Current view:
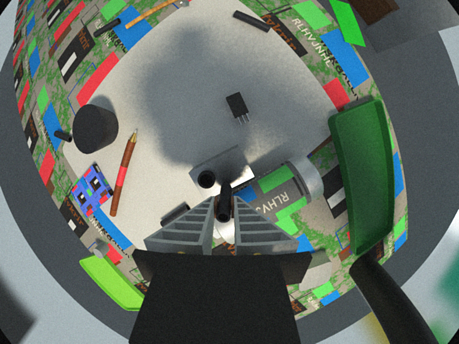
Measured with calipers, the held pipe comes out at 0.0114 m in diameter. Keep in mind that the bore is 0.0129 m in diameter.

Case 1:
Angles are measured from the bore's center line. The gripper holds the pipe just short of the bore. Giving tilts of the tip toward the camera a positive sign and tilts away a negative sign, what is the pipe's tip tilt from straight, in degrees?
+9°
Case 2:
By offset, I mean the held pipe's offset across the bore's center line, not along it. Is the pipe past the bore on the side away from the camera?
Yes
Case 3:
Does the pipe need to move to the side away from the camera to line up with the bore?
No
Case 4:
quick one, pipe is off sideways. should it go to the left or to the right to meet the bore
to the left
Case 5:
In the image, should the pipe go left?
Yes
